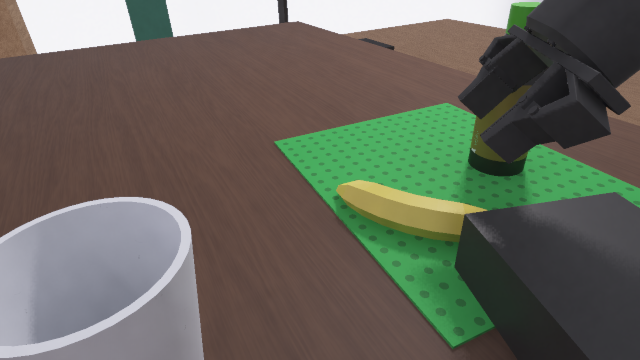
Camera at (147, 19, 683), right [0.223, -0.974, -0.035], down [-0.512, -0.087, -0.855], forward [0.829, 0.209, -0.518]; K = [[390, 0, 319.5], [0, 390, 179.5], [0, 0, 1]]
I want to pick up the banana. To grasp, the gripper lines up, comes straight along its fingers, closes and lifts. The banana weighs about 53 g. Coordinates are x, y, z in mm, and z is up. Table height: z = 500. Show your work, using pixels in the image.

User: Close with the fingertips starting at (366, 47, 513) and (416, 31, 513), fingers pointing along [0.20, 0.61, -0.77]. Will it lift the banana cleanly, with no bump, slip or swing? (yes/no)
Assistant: Open fingertips: (359, 224) and (388, 188)
Their height above the table: 13 mm
Way in: clear.
The fingers overlap it by 24 mm from their tips.
Width at the pads: 29 mm
Once gripped, the pads press on it head-on.
Weight: about 53 g
Center of mass: (412, 211)
The pads can hold that.
Answer: yes
